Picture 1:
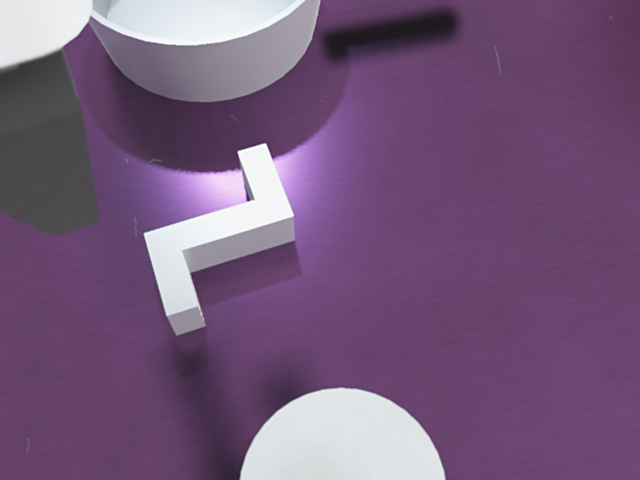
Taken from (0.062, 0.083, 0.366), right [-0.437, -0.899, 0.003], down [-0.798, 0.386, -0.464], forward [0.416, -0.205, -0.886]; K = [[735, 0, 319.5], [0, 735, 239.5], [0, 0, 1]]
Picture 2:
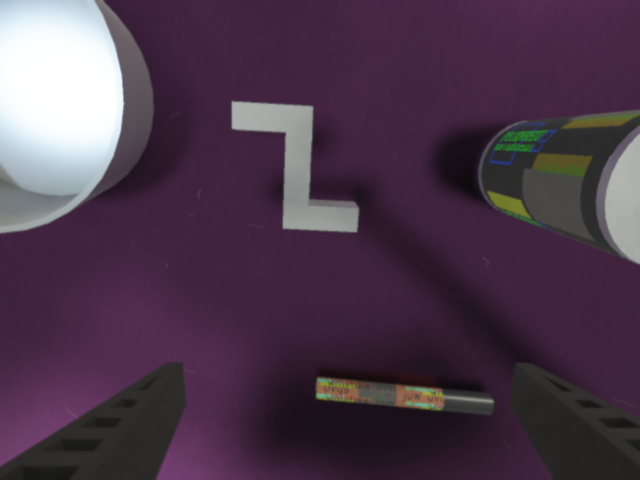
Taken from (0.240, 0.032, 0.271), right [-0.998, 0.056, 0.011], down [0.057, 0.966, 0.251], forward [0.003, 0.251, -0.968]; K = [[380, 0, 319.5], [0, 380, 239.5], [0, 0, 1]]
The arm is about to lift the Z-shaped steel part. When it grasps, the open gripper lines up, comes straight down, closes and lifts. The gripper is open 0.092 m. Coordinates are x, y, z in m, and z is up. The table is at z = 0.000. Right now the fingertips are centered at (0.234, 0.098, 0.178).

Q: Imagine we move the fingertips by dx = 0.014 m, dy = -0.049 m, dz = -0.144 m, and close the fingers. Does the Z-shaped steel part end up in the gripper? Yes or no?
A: No

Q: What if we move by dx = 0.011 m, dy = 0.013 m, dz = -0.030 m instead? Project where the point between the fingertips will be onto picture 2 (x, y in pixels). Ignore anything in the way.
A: (313, 366)

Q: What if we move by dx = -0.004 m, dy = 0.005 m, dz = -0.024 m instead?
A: (355, 352)
